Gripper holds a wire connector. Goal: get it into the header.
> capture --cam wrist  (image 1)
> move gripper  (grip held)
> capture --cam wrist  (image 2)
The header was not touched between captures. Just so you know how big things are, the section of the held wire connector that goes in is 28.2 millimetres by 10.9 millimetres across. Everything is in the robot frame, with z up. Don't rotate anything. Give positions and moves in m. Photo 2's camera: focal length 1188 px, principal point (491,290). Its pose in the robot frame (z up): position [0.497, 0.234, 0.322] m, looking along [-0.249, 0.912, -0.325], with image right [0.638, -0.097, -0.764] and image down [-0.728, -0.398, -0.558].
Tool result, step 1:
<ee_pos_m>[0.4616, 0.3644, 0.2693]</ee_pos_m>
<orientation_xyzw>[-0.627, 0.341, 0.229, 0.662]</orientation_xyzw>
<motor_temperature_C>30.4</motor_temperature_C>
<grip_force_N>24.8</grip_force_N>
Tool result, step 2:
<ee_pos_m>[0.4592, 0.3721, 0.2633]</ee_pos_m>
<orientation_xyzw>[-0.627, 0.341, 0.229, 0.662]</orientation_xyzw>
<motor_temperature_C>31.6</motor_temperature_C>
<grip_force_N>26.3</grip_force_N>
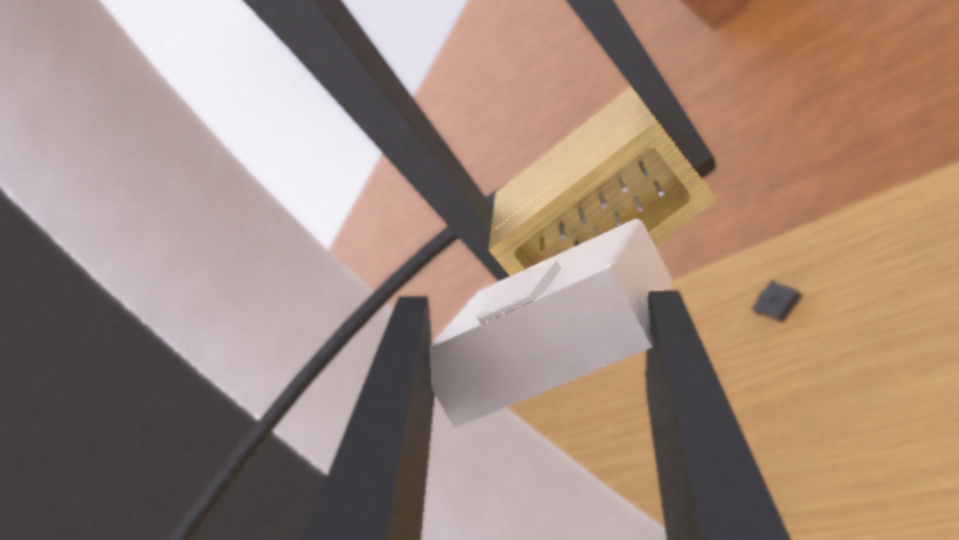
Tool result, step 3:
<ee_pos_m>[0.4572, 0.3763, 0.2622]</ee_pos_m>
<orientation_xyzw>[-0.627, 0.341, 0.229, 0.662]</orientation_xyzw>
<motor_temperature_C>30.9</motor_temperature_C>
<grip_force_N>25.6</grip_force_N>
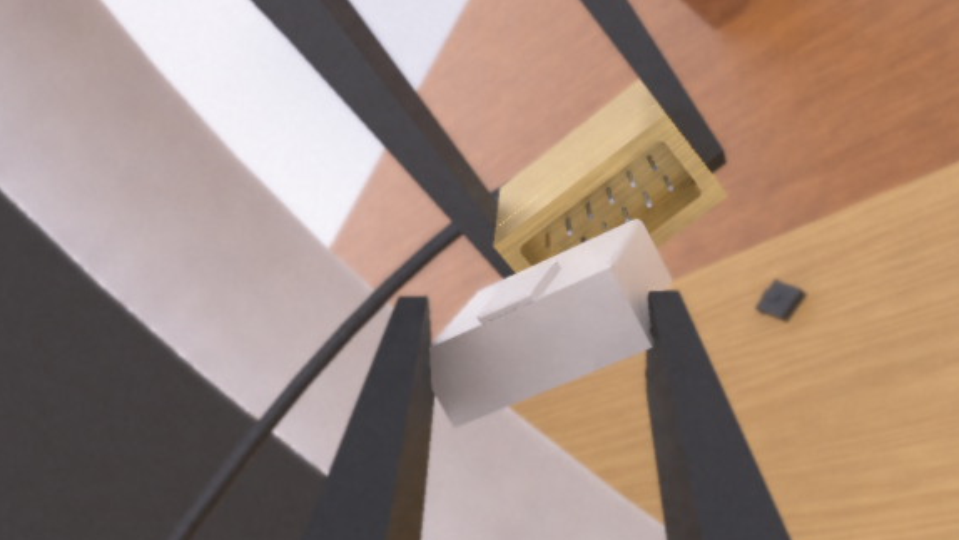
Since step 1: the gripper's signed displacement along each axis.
[-0.0044, 0.0119, -0.0071]
